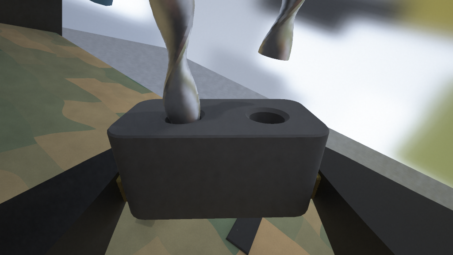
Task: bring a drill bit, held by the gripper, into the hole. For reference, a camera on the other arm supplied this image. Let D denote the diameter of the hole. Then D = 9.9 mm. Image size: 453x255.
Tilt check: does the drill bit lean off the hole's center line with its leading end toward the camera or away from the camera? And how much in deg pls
15° away

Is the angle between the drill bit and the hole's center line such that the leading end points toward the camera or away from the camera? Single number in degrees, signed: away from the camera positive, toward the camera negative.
15

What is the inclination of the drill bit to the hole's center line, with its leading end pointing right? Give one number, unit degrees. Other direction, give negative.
-12

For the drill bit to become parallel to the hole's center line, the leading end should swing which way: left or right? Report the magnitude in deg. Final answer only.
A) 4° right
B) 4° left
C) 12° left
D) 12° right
D

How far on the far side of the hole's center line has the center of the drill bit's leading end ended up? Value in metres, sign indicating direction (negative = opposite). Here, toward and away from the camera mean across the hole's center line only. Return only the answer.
0.012

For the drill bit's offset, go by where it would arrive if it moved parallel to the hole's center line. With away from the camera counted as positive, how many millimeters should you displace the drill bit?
-12 mm
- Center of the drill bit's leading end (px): (273, 55)
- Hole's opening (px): (267, 114)
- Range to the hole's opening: 5.4 cm
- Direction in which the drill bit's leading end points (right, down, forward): [-0.16, 0.72, 0.68]
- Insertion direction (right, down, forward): [-0.01, 0.90, 0.44]
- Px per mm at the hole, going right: 3.6
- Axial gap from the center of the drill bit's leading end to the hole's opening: 0.014 m
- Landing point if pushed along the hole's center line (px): (268, 101)
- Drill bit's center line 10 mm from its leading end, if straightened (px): (277, 17)
